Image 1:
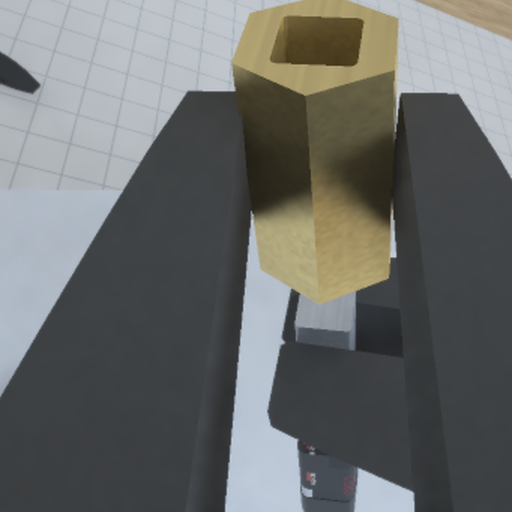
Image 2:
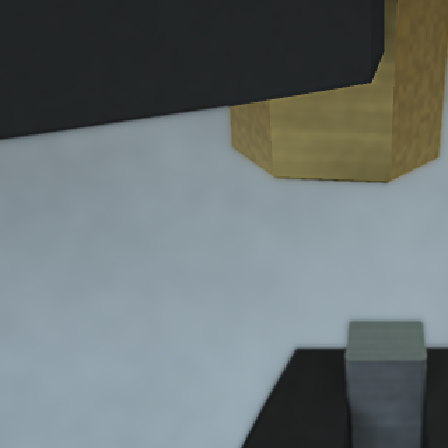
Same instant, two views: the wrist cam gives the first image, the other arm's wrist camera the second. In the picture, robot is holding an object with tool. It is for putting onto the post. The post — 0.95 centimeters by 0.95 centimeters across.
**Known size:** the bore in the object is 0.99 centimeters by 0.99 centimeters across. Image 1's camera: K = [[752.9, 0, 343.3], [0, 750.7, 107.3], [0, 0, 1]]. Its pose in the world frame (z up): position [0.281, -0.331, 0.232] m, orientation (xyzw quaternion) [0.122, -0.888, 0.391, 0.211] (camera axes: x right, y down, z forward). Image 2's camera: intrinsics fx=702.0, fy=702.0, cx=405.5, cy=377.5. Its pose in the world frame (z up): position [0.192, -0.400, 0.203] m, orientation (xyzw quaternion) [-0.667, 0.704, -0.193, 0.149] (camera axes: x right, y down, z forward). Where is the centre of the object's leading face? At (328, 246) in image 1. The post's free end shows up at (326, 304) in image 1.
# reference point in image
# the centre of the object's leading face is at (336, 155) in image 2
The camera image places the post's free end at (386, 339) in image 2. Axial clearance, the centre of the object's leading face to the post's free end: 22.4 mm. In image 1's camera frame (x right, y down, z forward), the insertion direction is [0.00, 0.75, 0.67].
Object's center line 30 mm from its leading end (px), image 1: (320, 82)
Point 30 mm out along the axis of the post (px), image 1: (323, 185)
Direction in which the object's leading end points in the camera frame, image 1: [0.02, 0.78, 0.63]
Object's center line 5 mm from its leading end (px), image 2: (336, 103)
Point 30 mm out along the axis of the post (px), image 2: (384, 72)
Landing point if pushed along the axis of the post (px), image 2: (344, 344)
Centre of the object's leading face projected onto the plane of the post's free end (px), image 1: (330, 330)
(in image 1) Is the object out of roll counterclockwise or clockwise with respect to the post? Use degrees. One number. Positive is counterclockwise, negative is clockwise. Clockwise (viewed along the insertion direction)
0
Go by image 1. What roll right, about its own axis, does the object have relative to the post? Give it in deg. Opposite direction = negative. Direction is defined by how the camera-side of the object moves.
0
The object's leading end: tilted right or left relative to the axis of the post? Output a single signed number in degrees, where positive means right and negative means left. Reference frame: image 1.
+1
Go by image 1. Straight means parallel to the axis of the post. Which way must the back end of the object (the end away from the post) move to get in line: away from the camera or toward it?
Toward it
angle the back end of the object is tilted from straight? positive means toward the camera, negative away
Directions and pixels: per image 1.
-3°
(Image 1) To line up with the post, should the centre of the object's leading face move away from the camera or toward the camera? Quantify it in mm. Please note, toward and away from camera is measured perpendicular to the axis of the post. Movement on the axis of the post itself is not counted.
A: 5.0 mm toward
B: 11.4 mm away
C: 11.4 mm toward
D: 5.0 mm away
D
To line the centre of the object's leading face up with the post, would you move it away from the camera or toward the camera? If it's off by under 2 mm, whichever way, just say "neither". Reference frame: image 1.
Away
